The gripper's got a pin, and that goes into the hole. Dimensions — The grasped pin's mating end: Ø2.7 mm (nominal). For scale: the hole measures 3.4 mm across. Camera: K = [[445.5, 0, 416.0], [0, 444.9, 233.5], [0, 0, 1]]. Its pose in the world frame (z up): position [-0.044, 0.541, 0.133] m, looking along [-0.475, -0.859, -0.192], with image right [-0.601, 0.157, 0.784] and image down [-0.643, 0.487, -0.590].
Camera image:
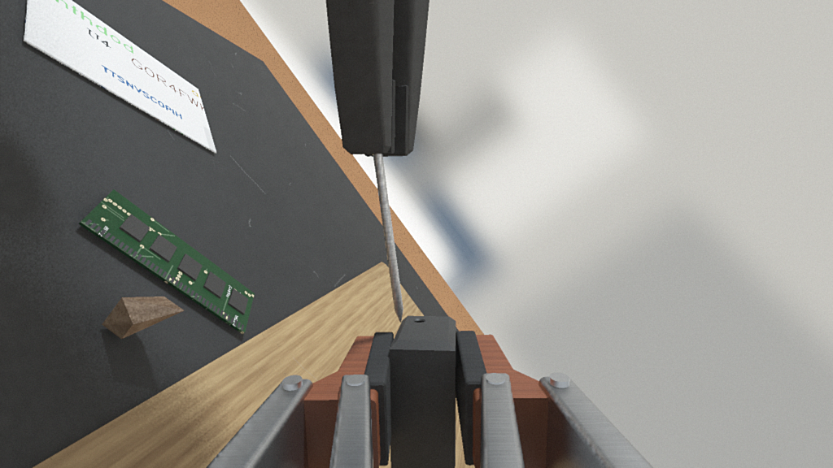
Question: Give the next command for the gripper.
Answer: Swing the pin's tail end 6° to the right and 8° further from the camera, pivoting on its tip. Move the pin 5.8 mm to the right and 2.1 mm further from the camera. Then push it straight in.

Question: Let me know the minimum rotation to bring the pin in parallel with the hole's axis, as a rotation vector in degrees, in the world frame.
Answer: [2, -7, -8]

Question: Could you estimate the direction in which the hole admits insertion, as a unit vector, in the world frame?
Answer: [-0.69, 0.41, -0.60]

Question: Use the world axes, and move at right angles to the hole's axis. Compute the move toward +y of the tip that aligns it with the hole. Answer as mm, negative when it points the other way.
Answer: -1.1

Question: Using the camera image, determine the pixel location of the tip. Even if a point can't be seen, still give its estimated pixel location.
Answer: [400, 322]

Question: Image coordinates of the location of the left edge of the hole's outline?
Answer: [413, 320]

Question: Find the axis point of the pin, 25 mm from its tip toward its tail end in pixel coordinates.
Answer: [390, 244]

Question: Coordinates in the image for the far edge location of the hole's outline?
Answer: [419, 319]

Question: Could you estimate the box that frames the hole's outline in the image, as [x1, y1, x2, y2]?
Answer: [413, 319, 424, 322]

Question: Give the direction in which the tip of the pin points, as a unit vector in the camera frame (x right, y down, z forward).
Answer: [0.12, 0.97, 0.23]

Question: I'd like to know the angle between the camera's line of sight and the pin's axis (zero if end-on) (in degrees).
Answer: 66

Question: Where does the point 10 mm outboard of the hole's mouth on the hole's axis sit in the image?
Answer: [419, 289]

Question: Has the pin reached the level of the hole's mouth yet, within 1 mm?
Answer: yes

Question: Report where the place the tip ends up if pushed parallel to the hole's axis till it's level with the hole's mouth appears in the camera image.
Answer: [400, 322]
